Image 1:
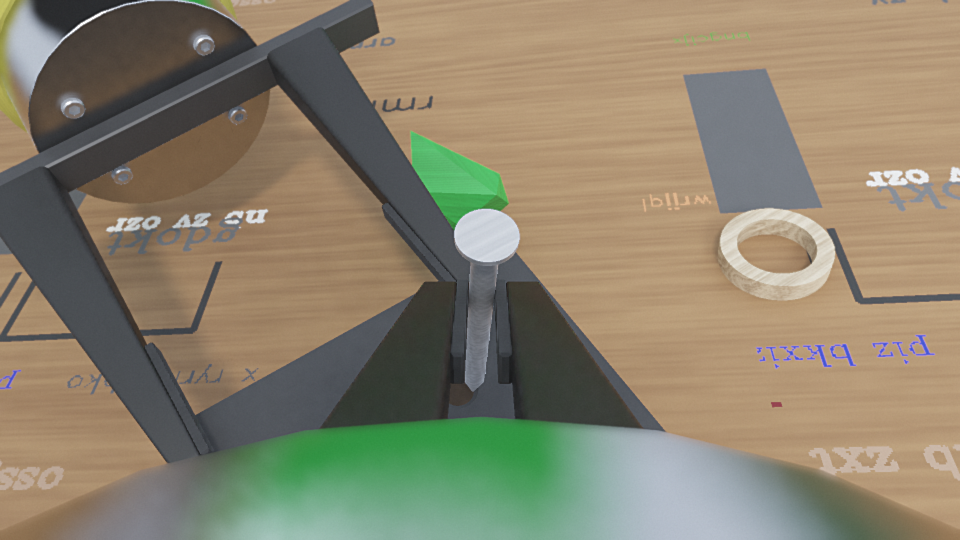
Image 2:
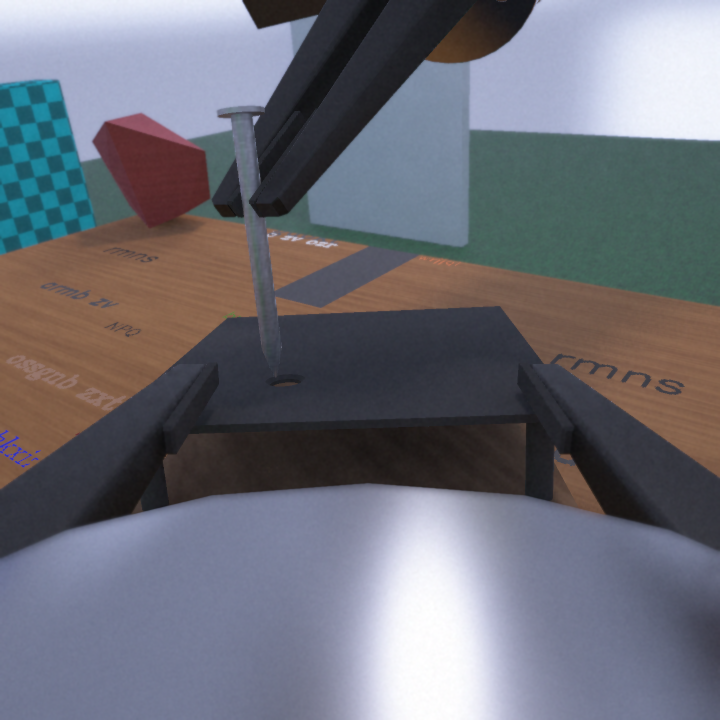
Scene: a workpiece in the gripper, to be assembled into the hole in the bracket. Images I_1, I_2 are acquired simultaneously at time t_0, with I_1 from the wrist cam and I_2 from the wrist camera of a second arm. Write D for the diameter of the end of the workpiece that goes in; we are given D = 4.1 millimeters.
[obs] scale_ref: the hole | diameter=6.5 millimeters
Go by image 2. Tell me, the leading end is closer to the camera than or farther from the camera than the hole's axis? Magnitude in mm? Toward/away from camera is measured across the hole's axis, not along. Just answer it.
farther, 2.3 mm
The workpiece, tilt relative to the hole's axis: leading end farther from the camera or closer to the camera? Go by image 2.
closer
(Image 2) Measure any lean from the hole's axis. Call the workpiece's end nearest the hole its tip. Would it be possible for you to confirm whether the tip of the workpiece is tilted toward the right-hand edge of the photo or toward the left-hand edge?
It is tilted toward the right-hand edge.
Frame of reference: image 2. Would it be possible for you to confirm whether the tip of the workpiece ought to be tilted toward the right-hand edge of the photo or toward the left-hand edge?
It ought to be tilted toward the left-hand edge.
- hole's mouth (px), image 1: (457,389)
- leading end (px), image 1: (472,390)
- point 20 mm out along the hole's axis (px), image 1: (454,343)
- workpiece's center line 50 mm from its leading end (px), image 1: (485,248)
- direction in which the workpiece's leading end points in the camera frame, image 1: [-0.05, 0.54, 0.84]
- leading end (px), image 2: (275,377)
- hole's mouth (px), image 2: (285,380)
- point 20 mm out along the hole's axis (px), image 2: (276,285)
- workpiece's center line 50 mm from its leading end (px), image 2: (243,128)
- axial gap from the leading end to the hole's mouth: 0.2 mm
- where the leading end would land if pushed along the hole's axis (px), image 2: (275,377)
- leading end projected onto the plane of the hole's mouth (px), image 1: (472,390)
